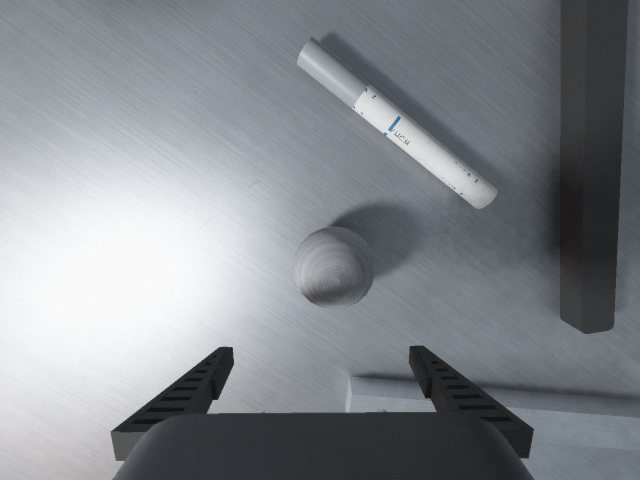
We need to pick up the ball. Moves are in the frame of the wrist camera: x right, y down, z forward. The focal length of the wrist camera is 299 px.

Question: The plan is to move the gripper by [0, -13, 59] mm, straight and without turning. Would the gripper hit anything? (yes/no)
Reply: no

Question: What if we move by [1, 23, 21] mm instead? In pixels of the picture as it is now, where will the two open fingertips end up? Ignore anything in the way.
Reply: [246, 382] and [399, 381]

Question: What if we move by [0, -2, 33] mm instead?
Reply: [249, 329] and [392, 328]
